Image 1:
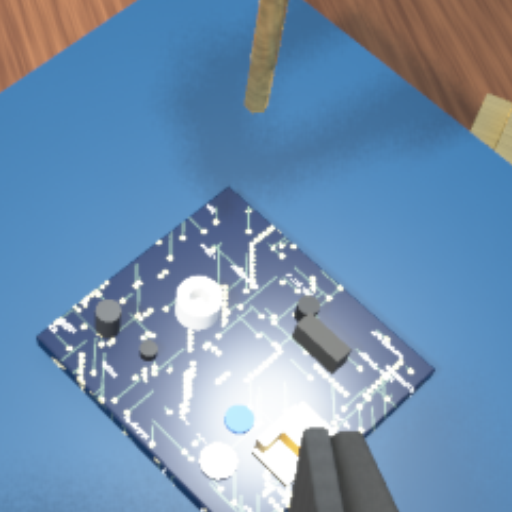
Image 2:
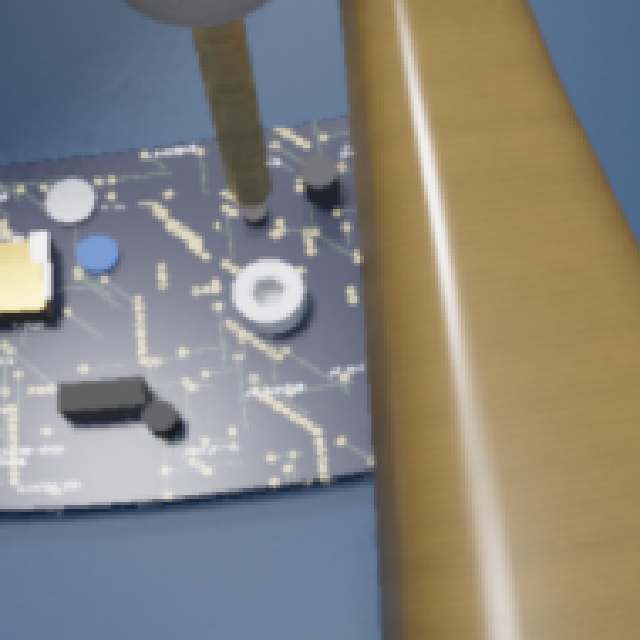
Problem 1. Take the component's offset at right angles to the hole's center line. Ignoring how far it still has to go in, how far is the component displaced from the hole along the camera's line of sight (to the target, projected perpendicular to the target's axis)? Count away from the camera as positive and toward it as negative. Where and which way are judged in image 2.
-8.0 mm

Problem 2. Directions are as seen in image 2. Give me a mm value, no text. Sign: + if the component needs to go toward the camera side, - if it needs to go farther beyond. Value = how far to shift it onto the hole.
-8.0

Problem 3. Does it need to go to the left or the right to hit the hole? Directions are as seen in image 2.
left

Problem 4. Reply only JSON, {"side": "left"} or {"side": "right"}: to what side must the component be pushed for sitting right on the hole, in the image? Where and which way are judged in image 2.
{"side": "left"}
